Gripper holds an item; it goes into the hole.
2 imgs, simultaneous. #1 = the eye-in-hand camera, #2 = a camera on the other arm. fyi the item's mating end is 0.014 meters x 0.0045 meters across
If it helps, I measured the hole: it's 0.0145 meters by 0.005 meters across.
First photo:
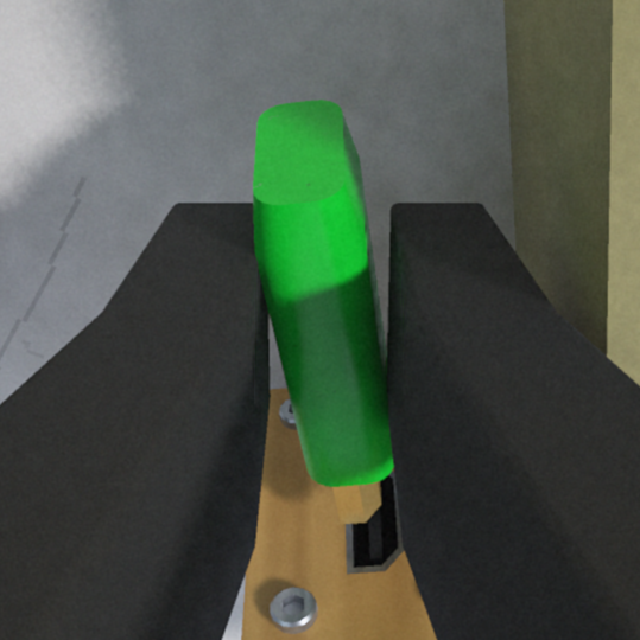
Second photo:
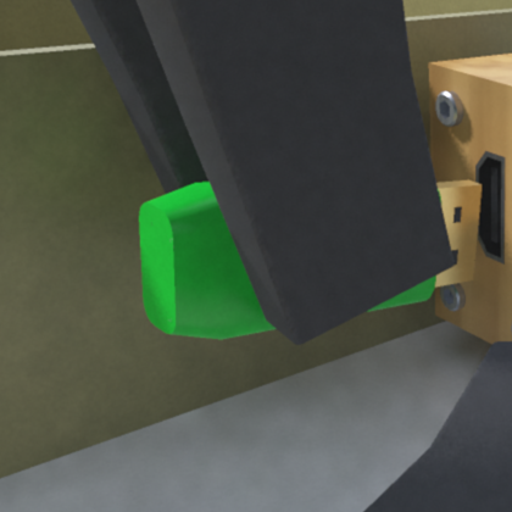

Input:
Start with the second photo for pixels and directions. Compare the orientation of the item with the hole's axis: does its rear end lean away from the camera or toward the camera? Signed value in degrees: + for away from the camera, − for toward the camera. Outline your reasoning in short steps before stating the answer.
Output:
If it were straight, the item would be seen about 54° from end-on
It's seen about 49° from end-on
Its rear end leans 54 - 49 = 5° toward the camera, so its tip points away from the camera
So: -5
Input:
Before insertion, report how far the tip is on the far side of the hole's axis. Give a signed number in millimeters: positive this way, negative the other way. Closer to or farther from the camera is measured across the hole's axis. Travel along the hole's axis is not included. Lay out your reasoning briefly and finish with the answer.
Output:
The second photo: tip at [468, 228], hole at [490, 206]
The first photo: tip at [359, 470], hole at [373, 513]
Let g be the gap along the axis, d the offset away from the second photo's camera, and s the offset downward in the second photo
s ≈ 2.4 mm
In the second photo it looks 3.8 mm out along the axis: 0.79 g + 0.62 d - 0.01 s = 3.8
In the first photo it looks -1.1 mm across the axis (right is positive): 0.93 d - 0.35 s = -1.1
Solving: g = 5.1 mm, d = -0.3 mm
So: -0.3
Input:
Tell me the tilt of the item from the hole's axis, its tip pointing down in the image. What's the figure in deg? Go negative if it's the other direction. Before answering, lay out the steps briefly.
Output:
Tip at [468, 228]
30 mm back along its center line: [281, 253]
If it were straight, that would be at [278, 277]
The difference has a component of 22.7 px up in the image
At about 8.31 px/mm, that's 22.7 / 8.31 = 2.7 mm
Its rear end leans asin(2.7 / 30) = 5° that way, so its tip points down in the image
So: 5
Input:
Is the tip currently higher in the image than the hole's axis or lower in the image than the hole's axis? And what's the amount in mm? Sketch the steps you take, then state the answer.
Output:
Tip at [468, 228], hole at [490, 206]
Gap along the axis ≈ 5.1 mm
Pushed straight in, it lands at [495, 222]
Its miss has a component of 16.4 px down in the image
Scale that way ≈ 6.95 px/mm
Offset = 16.4 / 6.95 = 2.4 mm
So: 2.4 mm lower
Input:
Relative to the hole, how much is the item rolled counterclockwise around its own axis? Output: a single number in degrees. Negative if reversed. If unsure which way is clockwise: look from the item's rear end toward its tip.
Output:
0
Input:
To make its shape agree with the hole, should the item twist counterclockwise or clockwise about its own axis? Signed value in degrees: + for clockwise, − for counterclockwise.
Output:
0
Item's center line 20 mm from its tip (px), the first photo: [337, 352]
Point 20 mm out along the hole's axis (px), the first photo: [359, 385]
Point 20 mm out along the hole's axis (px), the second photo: [375, 234]
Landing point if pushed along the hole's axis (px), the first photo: [363, 500]
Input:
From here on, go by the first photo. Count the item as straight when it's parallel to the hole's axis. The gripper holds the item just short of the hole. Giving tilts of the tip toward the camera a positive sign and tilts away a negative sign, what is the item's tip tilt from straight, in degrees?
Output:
-6°
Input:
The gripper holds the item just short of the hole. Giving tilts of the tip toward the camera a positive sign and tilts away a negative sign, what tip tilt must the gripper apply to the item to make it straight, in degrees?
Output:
+6°
